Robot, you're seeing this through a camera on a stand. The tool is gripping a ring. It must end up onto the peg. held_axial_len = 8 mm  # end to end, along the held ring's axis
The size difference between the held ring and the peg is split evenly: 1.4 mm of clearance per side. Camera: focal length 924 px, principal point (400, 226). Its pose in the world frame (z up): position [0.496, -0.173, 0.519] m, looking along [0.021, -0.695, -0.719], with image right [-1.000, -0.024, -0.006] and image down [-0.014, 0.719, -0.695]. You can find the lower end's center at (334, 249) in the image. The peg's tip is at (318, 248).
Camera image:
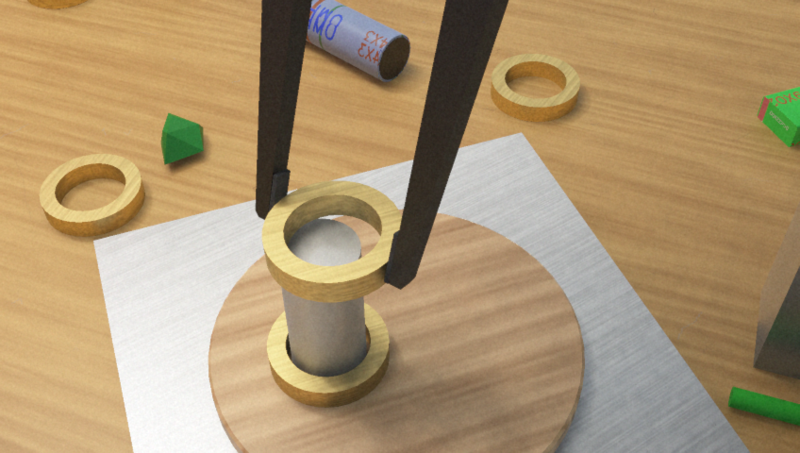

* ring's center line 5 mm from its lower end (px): (333, 236)
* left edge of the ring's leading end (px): (265, 256)
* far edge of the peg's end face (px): (316, 218)
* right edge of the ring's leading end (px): (403, 242)
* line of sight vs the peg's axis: 43°
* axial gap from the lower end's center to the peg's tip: 2 mm
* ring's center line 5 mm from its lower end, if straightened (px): (333, 236)
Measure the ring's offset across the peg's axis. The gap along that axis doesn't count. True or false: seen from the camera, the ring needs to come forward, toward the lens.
False
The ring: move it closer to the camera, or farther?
Farther
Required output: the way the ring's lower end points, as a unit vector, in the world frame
[-0.02, 0.00, -1.00]
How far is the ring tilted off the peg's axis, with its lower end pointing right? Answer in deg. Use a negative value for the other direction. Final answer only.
+1
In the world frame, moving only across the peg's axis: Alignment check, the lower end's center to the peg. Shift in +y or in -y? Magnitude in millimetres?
2 mm -y
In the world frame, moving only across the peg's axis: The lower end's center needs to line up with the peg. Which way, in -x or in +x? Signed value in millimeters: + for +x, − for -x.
+5
